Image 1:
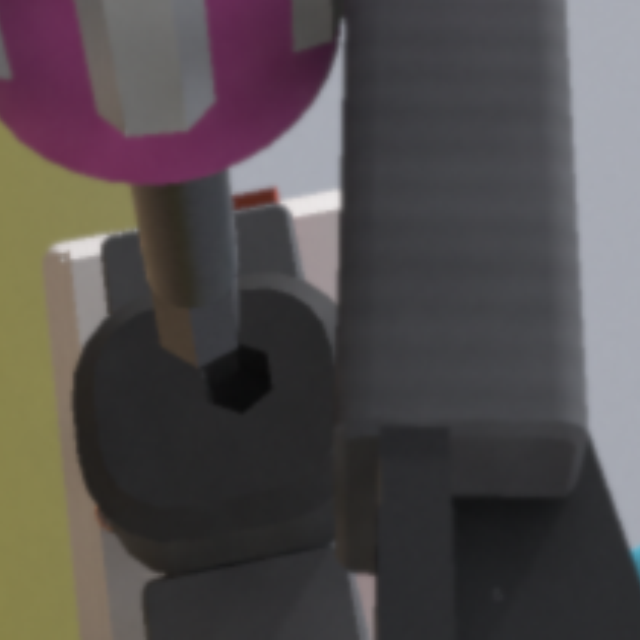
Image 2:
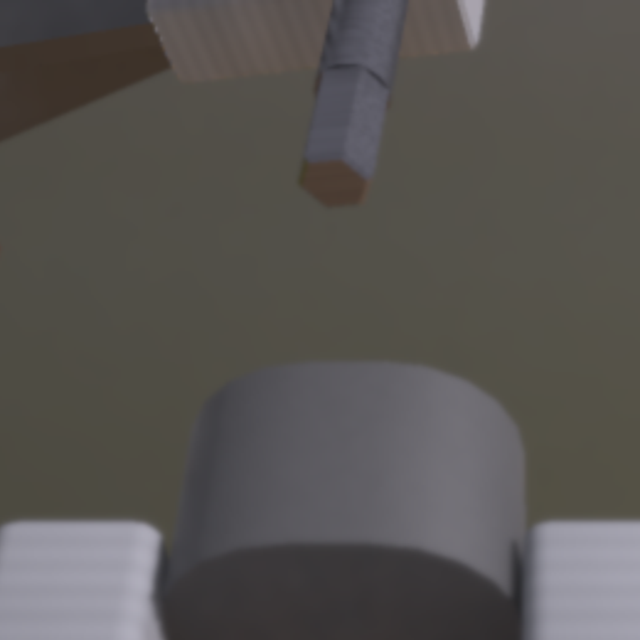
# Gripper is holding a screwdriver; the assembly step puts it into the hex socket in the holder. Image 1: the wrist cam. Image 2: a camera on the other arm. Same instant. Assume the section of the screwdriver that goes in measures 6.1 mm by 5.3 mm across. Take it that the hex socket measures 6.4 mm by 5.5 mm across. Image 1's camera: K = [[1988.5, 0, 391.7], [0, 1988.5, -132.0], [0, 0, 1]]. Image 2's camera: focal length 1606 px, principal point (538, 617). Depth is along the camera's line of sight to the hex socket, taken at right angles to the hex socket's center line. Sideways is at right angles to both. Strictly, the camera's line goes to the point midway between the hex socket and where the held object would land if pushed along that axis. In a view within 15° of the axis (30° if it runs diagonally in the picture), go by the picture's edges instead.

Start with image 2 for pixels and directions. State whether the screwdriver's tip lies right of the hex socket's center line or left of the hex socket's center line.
left

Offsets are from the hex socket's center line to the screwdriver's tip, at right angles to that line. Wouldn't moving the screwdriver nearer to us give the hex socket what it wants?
Yes

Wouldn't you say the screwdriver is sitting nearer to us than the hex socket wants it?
No
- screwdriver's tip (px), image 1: (201, 328)
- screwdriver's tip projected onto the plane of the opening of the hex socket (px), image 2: (303, 454)
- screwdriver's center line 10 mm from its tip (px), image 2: (352, 94)

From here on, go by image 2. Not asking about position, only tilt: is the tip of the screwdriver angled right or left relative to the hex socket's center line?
left

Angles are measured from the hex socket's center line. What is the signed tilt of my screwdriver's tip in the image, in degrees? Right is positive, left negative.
-4°
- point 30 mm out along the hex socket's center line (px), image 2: (402, 156)

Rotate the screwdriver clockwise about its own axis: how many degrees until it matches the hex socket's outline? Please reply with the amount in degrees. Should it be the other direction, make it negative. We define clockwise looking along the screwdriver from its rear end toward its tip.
-11
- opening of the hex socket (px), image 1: (237, 377)
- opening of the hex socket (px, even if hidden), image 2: (380, 449)
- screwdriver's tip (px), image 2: (334, 183)
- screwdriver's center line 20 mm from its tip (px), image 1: (181, 194)

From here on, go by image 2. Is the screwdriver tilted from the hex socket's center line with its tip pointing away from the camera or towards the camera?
away

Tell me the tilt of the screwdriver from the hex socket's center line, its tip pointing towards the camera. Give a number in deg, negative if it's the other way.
-5
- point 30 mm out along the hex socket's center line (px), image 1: (193, 245)
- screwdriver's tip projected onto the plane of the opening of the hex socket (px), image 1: (240, 439)
